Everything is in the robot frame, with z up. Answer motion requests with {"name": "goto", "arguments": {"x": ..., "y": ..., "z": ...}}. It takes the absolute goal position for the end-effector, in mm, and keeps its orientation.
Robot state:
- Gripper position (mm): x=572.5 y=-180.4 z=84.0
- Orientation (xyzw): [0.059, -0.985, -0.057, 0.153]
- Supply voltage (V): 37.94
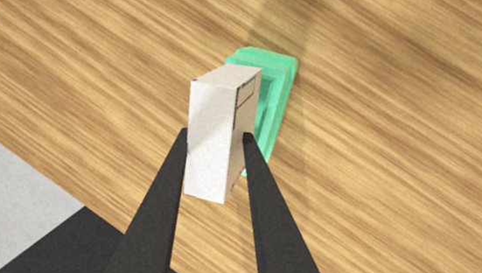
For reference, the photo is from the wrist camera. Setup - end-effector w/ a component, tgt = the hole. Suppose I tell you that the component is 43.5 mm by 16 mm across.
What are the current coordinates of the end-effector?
x=572.5 y=-180.4 z=84.0
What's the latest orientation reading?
[0.059, -0.985, -0.057, 0.153]
